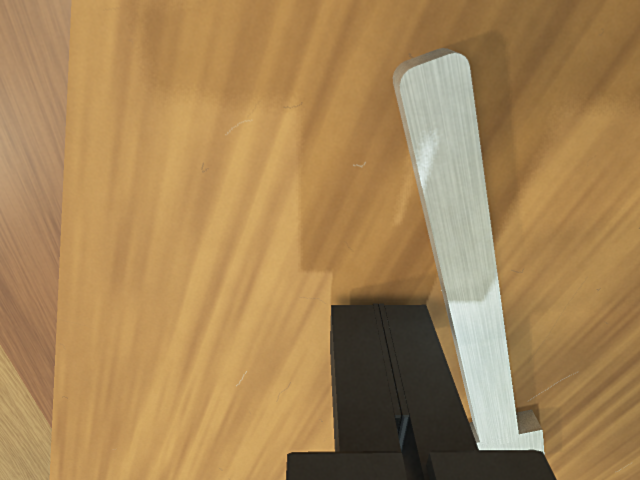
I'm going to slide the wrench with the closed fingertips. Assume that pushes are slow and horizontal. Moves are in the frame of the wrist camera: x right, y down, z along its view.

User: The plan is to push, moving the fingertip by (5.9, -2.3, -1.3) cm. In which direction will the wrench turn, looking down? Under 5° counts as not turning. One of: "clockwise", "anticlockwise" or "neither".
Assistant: clockwise

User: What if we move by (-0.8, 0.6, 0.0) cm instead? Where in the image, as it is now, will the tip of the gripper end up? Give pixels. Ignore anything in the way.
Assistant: (351, 340)
